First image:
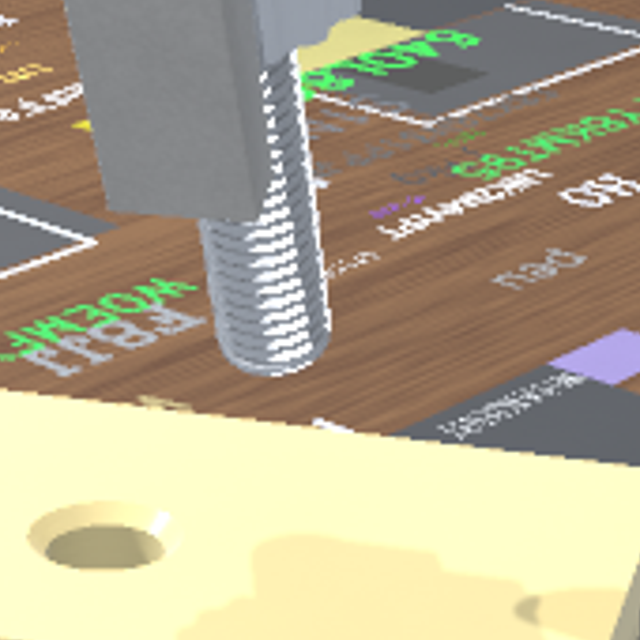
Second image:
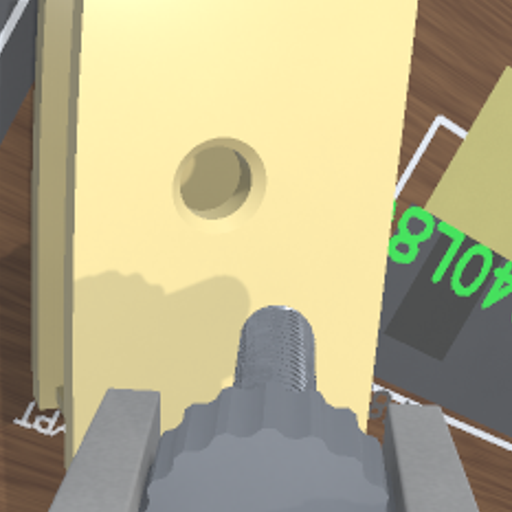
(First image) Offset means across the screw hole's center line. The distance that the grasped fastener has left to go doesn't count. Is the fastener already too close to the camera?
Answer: Yes
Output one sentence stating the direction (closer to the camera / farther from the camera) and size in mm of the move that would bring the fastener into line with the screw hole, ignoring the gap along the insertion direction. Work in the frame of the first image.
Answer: Move it 3.4 mm farther from the camera.
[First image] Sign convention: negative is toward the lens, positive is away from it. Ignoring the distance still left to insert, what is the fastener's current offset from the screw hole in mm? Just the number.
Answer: -3.4
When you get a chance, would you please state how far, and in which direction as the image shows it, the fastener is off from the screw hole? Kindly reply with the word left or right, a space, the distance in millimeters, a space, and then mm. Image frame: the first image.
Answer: right 18.2 mm
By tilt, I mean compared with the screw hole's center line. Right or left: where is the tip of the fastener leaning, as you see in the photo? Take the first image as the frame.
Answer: right
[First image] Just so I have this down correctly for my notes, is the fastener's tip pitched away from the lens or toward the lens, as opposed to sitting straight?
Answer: Away
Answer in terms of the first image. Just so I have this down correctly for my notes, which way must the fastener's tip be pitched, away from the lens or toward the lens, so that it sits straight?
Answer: Toward
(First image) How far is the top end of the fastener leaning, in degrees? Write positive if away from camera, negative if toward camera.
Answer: -23°
